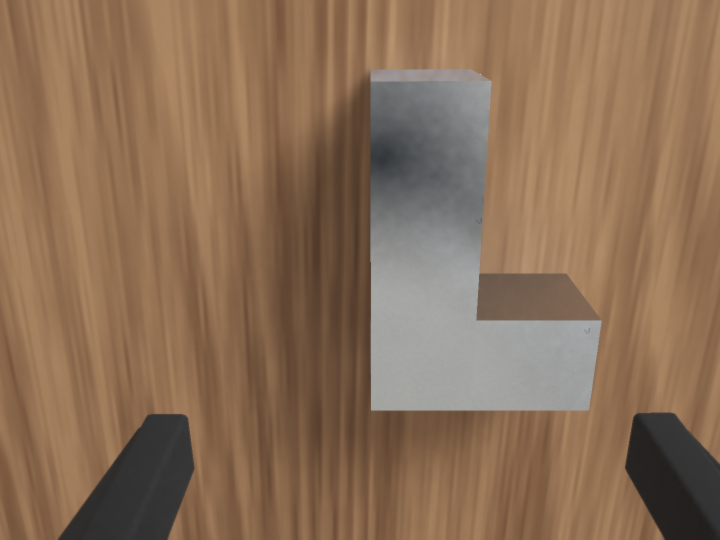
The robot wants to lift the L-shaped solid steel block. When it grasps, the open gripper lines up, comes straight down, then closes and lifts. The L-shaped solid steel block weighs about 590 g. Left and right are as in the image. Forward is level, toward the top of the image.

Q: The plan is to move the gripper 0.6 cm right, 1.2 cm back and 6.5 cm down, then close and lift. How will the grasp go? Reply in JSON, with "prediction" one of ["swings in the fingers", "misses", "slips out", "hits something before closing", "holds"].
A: {"prediction": "hits something before closing"}

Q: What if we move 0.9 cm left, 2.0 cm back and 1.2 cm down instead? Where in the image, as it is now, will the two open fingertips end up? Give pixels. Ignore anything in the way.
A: (172, 490) and (542, 490)

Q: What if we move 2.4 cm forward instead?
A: (176, 306) and (652, 303)

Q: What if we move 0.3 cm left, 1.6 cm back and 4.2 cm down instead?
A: (230, 387) and (535, 386)

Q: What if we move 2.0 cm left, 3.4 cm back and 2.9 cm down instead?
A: (150, 488) and (466, 488)

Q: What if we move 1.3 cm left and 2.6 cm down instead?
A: (156, 363) and (511, 361)
